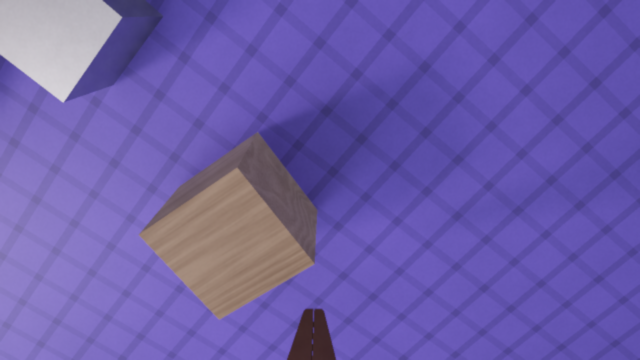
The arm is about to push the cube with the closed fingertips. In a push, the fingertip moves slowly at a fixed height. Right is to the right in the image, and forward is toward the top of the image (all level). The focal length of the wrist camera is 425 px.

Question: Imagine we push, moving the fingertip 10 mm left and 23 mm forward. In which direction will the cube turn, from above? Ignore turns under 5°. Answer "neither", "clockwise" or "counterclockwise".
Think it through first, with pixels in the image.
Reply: The push goes from (314, 312) to (280, 249).
In the image, it goes mostly up.
The center of mass is at (239, 220). Projected to the push's height, it's at (231, 240).
The push's line passes right of the center of mass.
Pushing up, right of the center of mass, turns it counterclockwise.
Answer: counterclockwise
